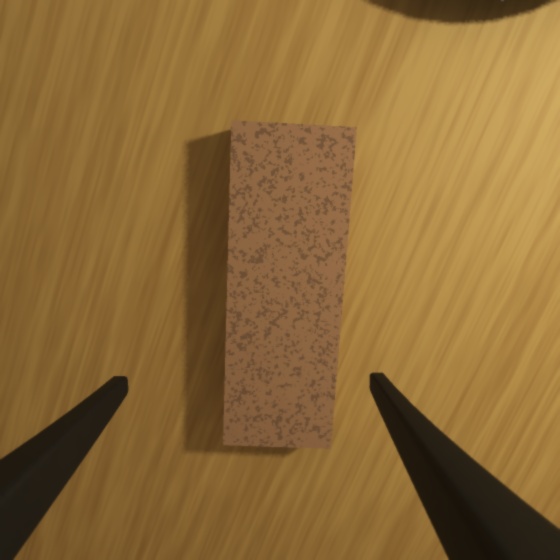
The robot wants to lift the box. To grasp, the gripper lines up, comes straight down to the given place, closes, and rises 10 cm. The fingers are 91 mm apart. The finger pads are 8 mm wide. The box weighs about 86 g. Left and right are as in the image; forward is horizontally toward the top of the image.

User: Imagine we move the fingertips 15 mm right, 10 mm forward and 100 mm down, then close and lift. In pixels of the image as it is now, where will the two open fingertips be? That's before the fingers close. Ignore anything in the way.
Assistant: (209, 297) and (357, 296)

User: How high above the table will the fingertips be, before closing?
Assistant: 21 mm

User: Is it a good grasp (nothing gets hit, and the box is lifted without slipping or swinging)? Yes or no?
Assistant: Yes
